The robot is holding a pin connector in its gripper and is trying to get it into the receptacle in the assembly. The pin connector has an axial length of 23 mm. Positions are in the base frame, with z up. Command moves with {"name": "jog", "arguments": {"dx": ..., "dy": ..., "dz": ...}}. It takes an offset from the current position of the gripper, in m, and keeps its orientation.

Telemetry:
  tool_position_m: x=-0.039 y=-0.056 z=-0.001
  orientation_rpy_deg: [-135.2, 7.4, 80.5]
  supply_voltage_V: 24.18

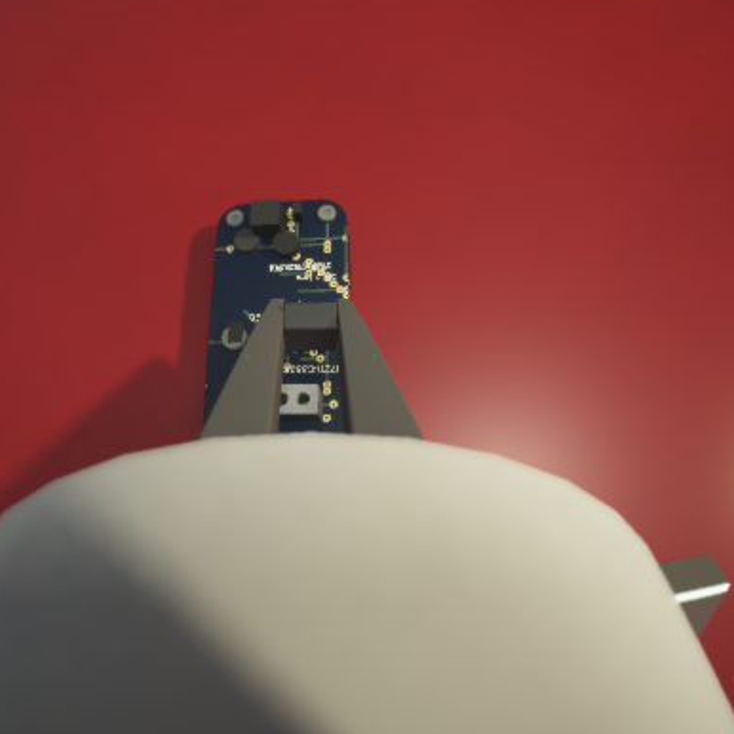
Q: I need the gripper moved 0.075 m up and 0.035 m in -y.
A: {"name": "jog", "arguments": {"dx": 0.000, "dy": -0.035, "dz": 0.075}}
